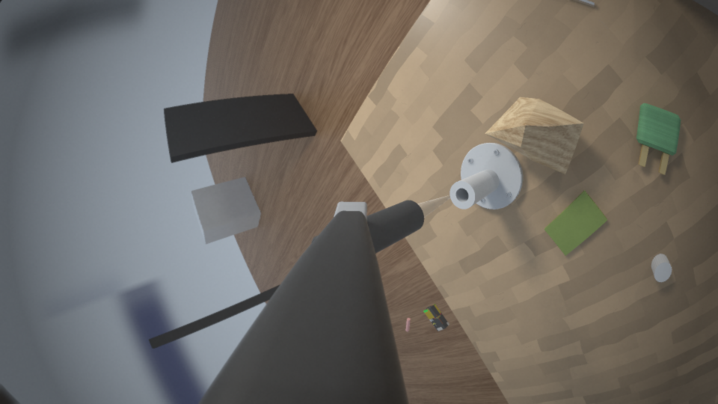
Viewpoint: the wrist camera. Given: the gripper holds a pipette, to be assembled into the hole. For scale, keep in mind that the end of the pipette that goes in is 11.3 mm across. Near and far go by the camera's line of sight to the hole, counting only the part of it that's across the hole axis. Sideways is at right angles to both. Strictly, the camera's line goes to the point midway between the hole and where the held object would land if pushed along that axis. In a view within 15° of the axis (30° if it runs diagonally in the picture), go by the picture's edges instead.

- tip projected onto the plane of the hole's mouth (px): x=464, y=189
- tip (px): x=448, y=197
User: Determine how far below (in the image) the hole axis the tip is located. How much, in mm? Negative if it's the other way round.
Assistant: -3.5
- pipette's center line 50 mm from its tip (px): x=407, y=217
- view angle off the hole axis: 30°
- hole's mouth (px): x=462, y=195
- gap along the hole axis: 27.2 mm
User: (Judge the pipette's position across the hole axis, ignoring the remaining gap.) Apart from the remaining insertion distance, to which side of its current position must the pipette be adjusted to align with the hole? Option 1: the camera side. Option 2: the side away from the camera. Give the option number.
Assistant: 2
